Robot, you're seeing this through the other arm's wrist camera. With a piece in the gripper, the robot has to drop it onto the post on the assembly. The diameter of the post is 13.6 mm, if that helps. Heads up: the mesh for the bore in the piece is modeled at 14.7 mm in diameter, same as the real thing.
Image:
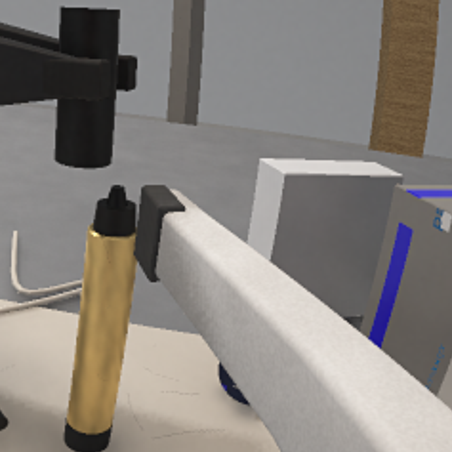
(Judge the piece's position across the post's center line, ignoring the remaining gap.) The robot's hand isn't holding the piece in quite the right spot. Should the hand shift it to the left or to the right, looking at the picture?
It should shift it to the right.

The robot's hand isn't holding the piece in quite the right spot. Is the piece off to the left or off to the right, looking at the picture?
It's off to the left.

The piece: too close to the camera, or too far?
Too close
